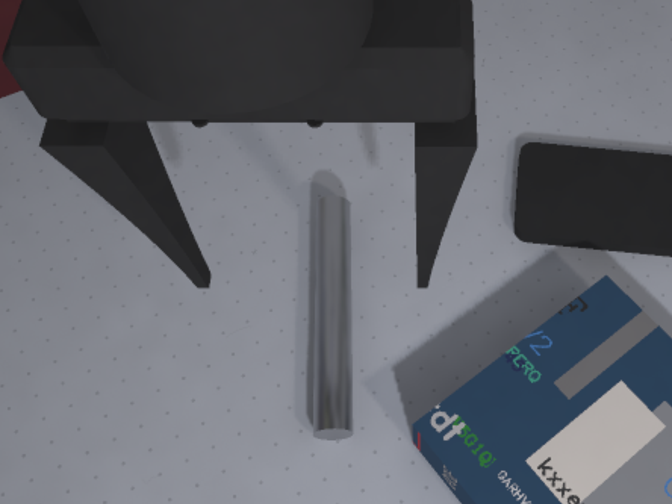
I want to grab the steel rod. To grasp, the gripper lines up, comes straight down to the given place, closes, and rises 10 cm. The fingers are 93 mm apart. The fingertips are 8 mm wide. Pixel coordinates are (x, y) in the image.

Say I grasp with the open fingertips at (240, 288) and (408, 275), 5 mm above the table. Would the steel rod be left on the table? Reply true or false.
false
